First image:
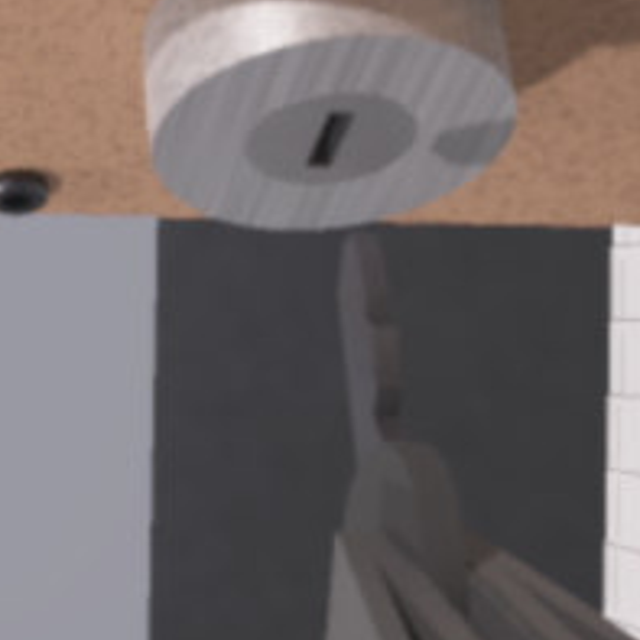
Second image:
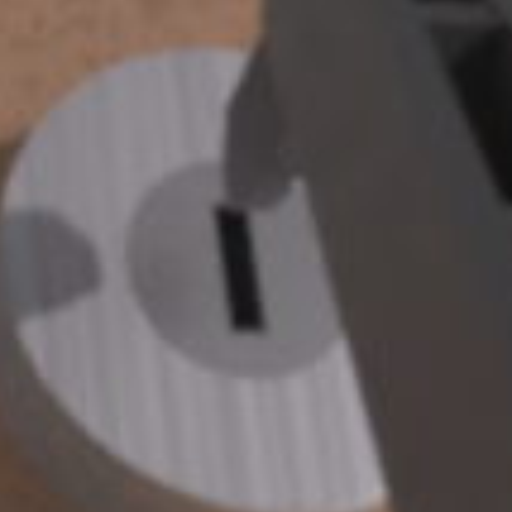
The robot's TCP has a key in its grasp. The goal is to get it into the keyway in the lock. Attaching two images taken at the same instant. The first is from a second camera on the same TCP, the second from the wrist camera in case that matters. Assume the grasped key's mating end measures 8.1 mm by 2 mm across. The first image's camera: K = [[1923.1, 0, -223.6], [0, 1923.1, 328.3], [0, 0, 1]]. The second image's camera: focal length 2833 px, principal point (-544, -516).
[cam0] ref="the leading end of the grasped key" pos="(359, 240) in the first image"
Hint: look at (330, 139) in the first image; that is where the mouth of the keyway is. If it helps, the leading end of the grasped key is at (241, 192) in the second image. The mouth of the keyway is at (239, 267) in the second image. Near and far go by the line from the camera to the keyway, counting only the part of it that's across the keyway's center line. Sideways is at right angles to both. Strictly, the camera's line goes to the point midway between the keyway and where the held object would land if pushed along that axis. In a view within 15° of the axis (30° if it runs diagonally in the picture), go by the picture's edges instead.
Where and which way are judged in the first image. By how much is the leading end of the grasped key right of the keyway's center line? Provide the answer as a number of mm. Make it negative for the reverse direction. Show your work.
Tip at (359, 240), keyway at (330, 139)
Gap along the axis ≈ 9.0 mm
Pushed straight in, it lands at (347, 147)
Its miss has a component of 15.9 px right
Scale that way ≈ 12.38 px/mm
Offset = 15.9 / 12.38 = 1.3 mm
Final answer: 1.3
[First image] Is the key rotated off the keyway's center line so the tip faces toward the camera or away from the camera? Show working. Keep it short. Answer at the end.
Tip at (359, 240)
20 mm back along its center line: (386, 466)
If it were straight, that would be at (389, 462)
The difference has a component of 3.8 px away from the camera
At about 5.01 px/mm, that's 3.8 / 5.01 = 0.8 mm
Its back end leans asin(0.8 / 20) = 2° that way, so its tip points toward the camera
Final answer: toward
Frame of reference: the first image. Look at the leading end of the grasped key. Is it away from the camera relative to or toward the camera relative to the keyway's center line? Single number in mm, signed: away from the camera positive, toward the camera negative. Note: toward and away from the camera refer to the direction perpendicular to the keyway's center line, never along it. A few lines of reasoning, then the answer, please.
The first image: tip at (359, 240), keyway at (330, 139)
The second image: tip at (241, 192), keyway at (239, 267)
Let g be the gap along the axis, d the offset away from the first image's camera, and s the offset to the right in the first image
s ≈ 1.3 mm
In the first image it looks 8.5 mm out along the axis: 0.85 g + 0.53 d = 8.5
In the second image it looks -2.1 mm across the axis (right is positive): -0.81 d - 0.59 s = -2.1
Solving: g = 9.0 mm, d = 1.6 mm
Final answer: 1.6
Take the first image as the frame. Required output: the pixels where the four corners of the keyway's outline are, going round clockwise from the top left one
(329, 111), (356, 112), (330, 166), (304, 166)
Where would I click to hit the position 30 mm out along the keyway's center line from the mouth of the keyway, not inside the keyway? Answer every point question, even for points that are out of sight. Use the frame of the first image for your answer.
(372, 467)
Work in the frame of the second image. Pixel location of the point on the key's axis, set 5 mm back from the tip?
(260, 155)
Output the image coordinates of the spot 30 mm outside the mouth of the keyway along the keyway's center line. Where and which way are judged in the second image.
(365, 60)
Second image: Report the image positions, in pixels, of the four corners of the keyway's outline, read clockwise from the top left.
(211, 203), (247, 204), (267, 334), (230, 333)
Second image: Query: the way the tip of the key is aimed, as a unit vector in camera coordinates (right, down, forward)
[0.00, 0.63, 0.78]
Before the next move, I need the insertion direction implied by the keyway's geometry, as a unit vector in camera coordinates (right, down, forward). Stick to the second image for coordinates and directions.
[0.00, 0.60, 0.80]
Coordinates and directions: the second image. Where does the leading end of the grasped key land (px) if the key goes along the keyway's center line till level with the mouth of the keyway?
(208, 249)
